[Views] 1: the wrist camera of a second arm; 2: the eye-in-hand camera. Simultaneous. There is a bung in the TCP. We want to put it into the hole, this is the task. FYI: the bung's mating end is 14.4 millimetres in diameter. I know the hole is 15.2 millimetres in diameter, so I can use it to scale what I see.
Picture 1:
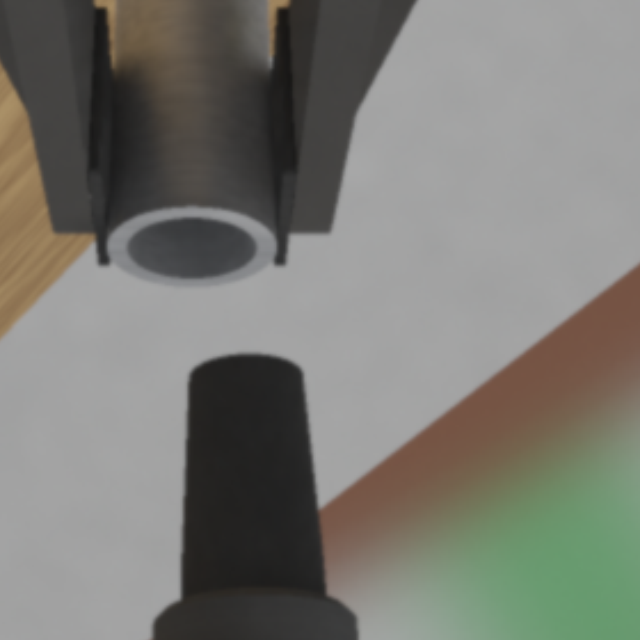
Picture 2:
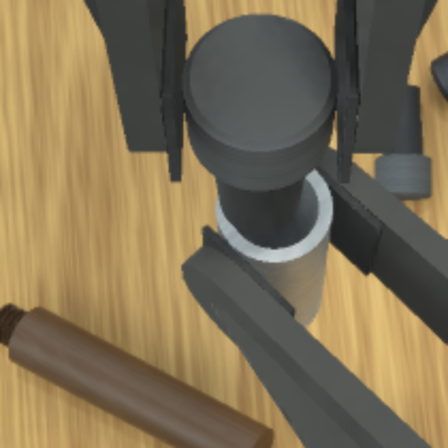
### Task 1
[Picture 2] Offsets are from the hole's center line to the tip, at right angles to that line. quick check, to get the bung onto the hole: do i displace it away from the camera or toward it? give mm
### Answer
away from the camera, 5.9 mm
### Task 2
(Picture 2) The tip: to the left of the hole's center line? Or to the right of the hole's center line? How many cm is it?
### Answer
left, 0.24 cm
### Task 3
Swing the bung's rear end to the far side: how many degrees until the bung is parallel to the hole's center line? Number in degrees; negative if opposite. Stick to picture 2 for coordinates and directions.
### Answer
1
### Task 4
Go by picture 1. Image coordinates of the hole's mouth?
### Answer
x=192, y=249
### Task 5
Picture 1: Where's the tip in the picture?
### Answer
x=245, y=377
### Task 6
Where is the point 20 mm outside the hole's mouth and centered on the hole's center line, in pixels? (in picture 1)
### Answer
x=192, y=411
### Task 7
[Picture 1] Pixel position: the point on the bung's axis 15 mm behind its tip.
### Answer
x=250, y=512
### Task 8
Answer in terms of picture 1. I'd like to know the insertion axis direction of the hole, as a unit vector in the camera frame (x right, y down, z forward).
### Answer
[0.00, -0.85, 0.52]
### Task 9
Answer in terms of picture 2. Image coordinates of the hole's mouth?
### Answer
x=274, y=207
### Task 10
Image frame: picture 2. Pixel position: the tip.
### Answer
x=259, y=197
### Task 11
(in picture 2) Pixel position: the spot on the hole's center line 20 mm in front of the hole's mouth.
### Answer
x=275, y=155
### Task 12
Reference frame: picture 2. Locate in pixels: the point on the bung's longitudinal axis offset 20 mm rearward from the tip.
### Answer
x=260, y=142
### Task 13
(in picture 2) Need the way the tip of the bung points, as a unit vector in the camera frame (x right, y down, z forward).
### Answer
[-0.01, 0.46, 0.89]
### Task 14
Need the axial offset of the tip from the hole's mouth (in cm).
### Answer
1.70 cm
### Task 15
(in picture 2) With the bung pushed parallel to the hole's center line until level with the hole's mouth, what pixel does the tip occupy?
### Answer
x=259, y=239
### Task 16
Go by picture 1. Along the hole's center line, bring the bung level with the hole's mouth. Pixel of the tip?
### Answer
x=242, y=239
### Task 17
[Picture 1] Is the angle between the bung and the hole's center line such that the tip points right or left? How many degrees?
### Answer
left, 1°
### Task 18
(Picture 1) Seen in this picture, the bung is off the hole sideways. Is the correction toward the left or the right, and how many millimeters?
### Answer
Toward the left, 5.9 mm
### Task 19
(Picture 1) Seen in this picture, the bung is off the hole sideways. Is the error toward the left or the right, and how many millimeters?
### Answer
Toward the right, 5.9 mm
